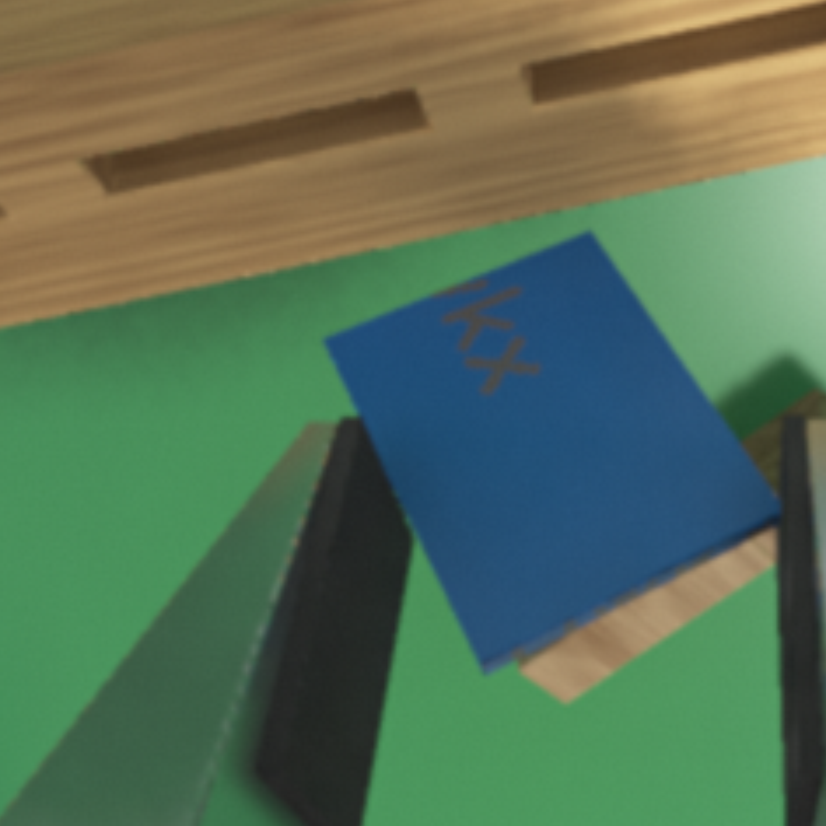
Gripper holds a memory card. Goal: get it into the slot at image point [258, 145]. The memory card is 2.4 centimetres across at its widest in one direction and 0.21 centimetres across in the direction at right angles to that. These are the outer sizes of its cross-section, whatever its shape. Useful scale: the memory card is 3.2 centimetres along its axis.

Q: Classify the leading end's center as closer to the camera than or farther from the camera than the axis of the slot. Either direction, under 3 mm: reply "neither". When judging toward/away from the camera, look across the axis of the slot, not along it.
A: farther
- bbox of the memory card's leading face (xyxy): [321, 228, 591, 353]
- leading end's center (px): (462, 289)

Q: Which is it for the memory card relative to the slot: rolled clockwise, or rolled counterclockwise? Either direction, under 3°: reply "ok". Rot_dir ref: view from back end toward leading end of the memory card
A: clockwise

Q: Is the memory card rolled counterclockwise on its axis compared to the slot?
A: no
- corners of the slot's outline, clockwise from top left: (79, 161), (414, 90), (431, 129), (108, 197)

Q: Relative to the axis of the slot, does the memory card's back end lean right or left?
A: right
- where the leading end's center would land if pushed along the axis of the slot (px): (461, 250)

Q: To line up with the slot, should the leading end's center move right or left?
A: left

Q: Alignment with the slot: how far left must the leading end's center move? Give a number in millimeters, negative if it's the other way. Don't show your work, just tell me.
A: +16
